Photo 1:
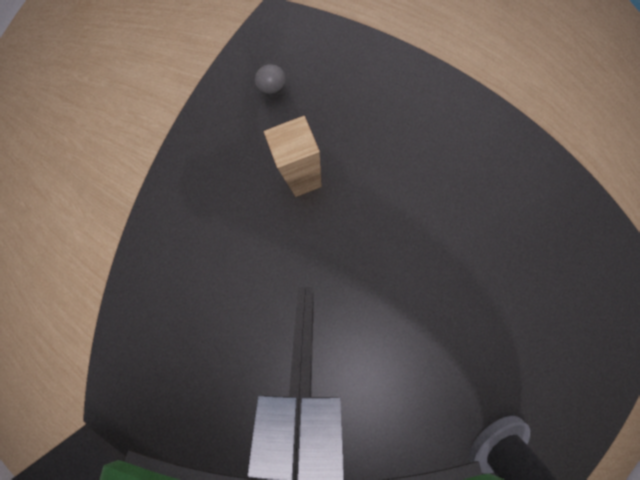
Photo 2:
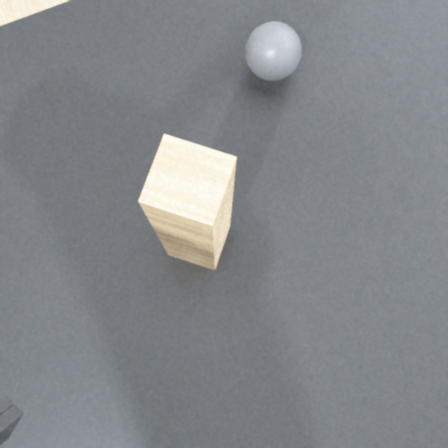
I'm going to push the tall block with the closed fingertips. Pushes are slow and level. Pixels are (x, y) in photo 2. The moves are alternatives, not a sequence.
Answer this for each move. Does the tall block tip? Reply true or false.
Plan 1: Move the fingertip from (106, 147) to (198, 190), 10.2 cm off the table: true
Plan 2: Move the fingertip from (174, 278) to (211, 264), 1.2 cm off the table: false
